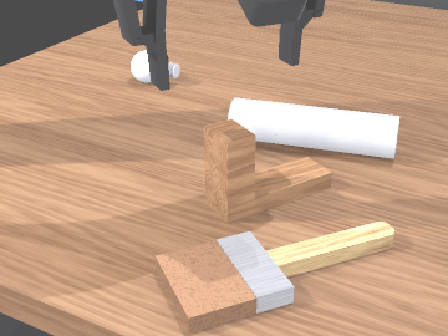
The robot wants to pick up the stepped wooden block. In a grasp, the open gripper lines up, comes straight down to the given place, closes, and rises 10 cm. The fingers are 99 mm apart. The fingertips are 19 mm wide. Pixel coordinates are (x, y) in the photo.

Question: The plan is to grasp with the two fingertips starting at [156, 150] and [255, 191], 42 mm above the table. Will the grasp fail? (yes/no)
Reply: yes
